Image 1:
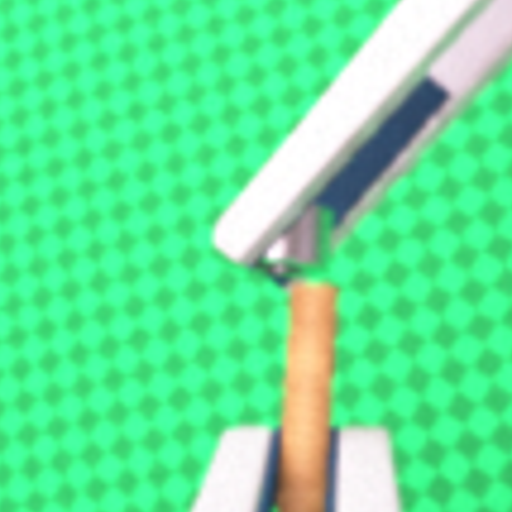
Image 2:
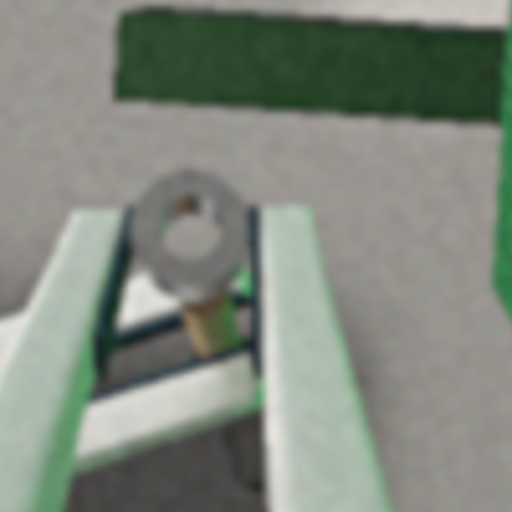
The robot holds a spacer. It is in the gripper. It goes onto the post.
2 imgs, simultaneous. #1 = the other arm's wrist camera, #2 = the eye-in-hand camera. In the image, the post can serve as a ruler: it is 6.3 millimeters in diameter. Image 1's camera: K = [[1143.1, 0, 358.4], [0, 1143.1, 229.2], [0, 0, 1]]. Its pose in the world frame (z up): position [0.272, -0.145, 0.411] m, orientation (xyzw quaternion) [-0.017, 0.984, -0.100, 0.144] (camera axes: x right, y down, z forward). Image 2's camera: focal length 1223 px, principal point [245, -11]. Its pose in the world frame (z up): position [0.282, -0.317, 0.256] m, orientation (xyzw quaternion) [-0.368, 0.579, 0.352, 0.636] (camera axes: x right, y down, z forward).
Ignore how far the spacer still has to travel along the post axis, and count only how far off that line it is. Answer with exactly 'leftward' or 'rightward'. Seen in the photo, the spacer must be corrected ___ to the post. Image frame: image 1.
rightward
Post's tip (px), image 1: [315, 287]
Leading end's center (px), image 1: [275, 268]
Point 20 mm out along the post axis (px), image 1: [323, 141]
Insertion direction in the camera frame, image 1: [-0.05, 0.99, -0.16]
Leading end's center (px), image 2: [192, 245]
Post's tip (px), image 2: [203, 292]
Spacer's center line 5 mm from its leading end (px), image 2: [190, 233]
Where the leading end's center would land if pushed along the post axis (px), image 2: [194, 250]
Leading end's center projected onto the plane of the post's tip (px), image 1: [274, 285]
